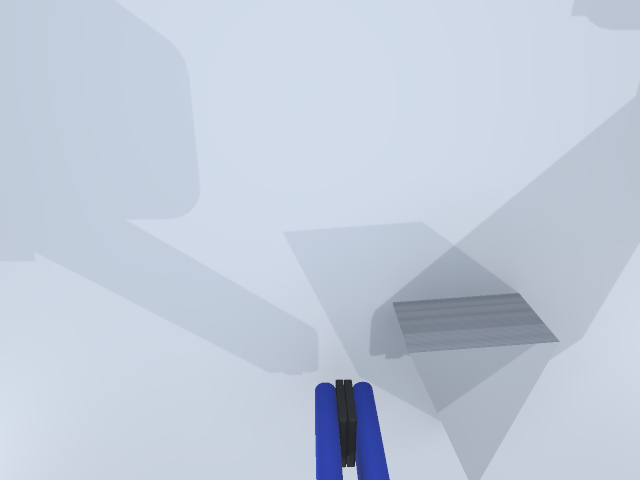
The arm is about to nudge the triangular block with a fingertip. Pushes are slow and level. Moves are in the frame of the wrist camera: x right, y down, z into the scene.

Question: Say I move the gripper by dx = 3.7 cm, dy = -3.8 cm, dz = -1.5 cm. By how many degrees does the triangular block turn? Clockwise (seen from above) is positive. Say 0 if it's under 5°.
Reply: 55
